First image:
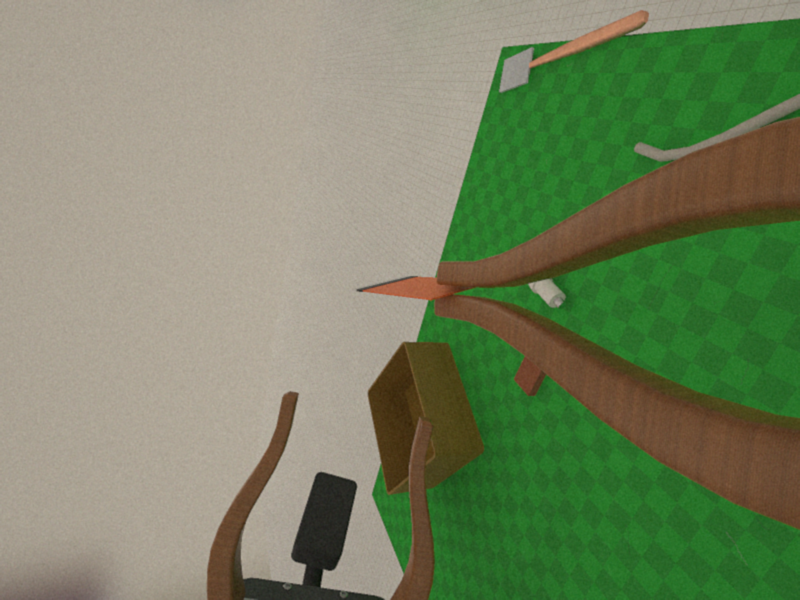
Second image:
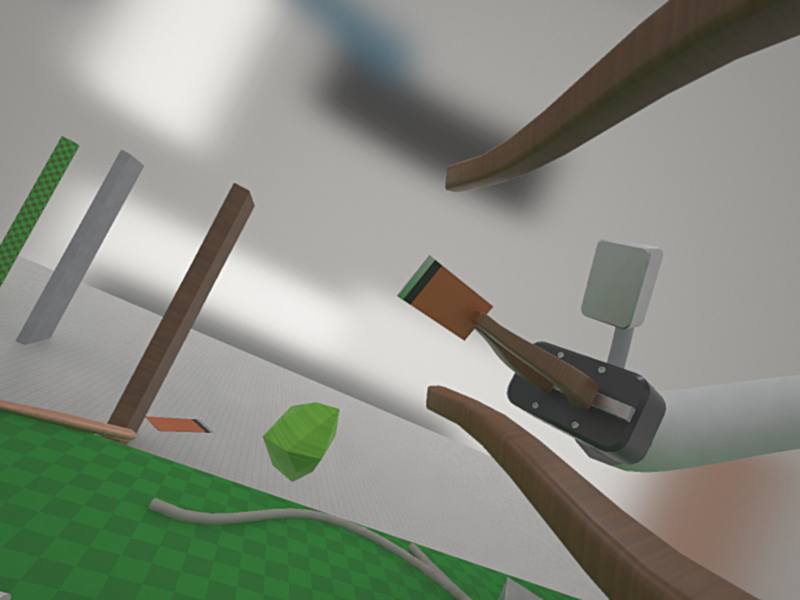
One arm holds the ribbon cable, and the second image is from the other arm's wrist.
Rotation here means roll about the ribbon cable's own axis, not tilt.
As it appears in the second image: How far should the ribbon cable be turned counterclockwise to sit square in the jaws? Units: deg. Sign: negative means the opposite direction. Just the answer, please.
16.7
